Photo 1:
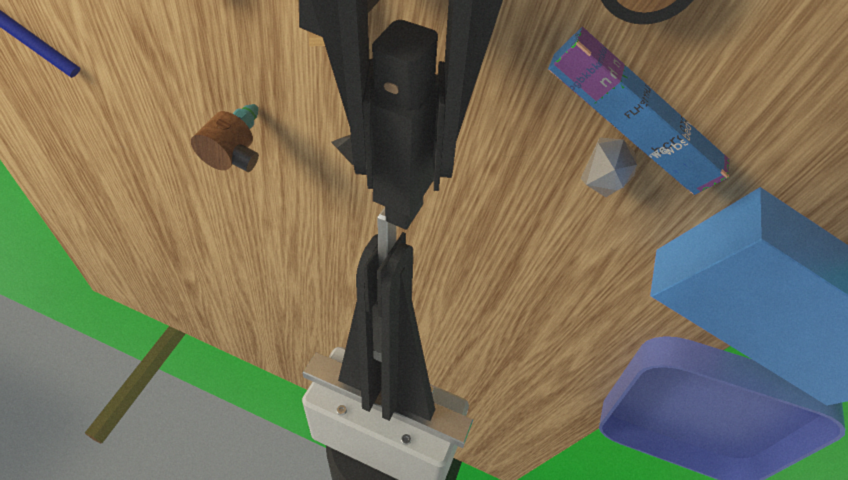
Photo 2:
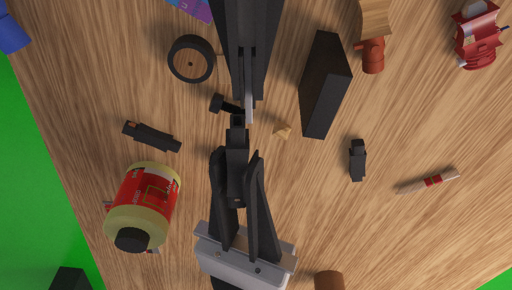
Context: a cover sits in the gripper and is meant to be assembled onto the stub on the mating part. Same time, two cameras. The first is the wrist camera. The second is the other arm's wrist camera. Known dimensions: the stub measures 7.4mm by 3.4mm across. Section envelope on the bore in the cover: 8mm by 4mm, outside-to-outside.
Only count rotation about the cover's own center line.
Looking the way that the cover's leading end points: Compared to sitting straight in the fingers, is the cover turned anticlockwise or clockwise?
Clockwise
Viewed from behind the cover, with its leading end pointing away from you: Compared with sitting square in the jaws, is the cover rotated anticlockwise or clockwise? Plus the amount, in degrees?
Clockwise, 25.6°
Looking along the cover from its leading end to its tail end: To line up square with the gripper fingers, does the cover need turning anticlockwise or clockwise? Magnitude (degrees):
Clockwise, 25.6°
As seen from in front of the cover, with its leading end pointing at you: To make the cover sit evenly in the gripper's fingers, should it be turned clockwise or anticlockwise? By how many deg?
Clockwise, 25.6°
